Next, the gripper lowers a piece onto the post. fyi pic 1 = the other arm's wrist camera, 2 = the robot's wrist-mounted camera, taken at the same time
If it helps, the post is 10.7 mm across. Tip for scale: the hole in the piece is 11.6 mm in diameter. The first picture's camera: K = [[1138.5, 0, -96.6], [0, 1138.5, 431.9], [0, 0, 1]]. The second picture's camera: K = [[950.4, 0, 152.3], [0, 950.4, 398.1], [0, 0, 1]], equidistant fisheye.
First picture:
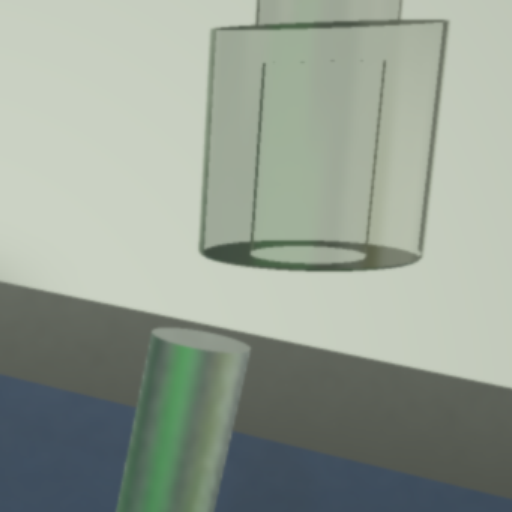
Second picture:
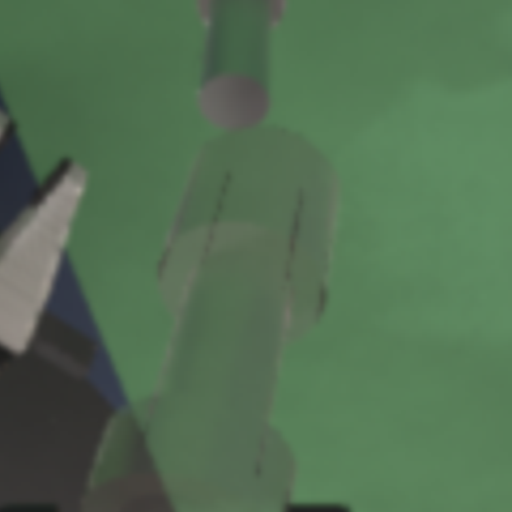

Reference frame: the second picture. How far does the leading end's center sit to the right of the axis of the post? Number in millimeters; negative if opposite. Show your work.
Leading end at (264, 187), post at (234, 102)
Gap along the axis ≈ 10.9 mm
Pushed straight on, it lands at (265, 141)
Its miss has a component of 33.3 px to the right
Scale that way ≈ 6.58 px/mm
Offset = 33.3 / 6.58 = 5.1 mm
=> 5.1

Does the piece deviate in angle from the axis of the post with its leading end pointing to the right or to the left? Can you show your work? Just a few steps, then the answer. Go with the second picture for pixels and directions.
Leading end at (264, 187)
50 mm back along its center line: (200, 455)
If it were straight, that would be at (252, 483)
The difference has a component of 54.0 px to the left
At about 8.94 px/mm, that's 54.0 / 8.94 = 6.0 mm
Its back end leans asin(6.0 / 50) = 7° that way, so its leading end points to the right
=> right

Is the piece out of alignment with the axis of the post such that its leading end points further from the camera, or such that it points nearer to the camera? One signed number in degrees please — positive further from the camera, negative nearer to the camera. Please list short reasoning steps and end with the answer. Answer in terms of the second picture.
If it were straight, the piece would be seen about 42° from end-on
It's seen about 37° from end-on
Its back end leans 42 - 37 = 5° nearer to the camera, so its leading end points further from the camera
=> 5

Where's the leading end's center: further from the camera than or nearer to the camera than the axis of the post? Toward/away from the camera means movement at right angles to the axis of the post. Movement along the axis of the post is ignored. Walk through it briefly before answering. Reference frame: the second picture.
The second picture: leading end at (264, 187), post at (234, 102)
The first picture: leading end at (307, 254), post at (200, 339)
Let g be the gap along the axis, d the offset away from the second picture's camera, and s the offset to the right in the second picture
s ≈ 5.1 mm
In the second picture it looks 12.2 mm out along the axis: 0.6 g + 0.8 d - 0.02 s = 12.2
In the first picture it looks 10.7 mm out along the axis: 0.98 g - 0.11 d + 0.15 s = 10.7
Solving: g = 10.9 mm, d = 7.2 mm
=> further
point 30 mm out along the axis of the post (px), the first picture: (261, 53)
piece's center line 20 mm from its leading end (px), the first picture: (324, 52)
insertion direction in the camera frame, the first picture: [-0.13, 0.95, 0.30]
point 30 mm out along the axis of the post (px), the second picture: (224, 242)
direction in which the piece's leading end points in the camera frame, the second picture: [0.22, -0.74, 0.63]
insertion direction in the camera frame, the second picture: [0.10, -0.81, 0.58]
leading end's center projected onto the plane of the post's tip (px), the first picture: (283, 355)
